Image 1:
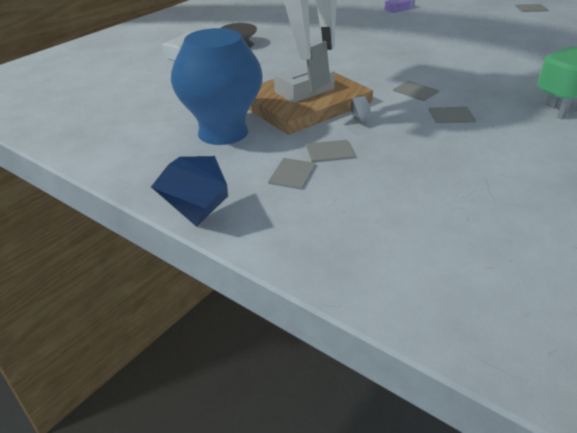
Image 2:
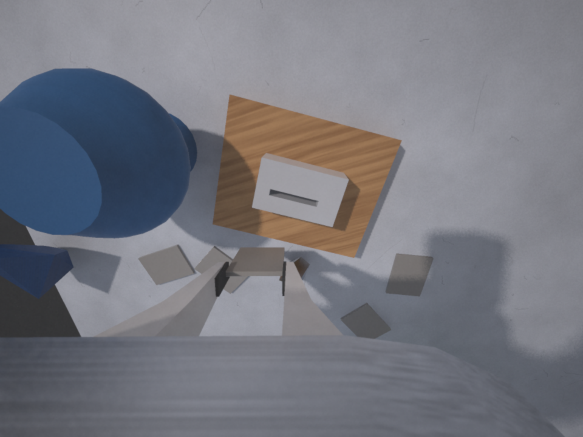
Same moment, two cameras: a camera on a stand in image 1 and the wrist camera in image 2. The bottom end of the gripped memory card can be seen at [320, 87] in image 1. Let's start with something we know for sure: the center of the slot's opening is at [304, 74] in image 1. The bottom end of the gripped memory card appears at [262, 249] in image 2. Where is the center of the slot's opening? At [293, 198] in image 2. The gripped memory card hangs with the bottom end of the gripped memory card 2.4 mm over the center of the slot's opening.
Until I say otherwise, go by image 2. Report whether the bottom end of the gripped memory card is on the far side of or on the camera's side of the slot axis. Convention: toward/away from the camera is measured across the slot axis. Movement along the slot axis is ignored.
far side
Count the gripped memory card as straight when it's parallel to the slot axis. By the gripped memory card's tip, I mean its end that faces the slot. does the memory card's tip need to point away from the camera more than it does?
no
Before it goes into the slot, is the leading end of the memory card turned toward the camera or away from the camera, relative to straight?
away
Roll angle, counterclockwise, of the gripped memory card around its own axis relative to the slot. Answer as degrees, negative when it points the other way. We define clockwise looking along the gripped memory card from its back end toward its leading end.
14.3
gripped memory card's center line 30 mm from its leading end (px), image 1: [316, 47]
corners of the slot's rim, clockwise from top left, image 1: [291, 77], [315, 70], [317, 71], [293, 79]
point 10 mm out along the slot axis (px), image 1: [304, 62]
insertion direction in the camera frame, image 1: [0.02, 0.79, 0.61]
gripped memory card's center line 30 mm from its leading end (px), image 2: [254, 272]
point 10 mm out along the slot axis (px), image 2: [293, 204]
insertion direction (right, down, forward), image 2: [0.04, -0.39, 0.92]
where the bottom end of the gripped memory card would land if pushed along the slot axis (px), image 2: [263, 246]
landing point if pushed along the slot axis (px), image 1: [320, 90]
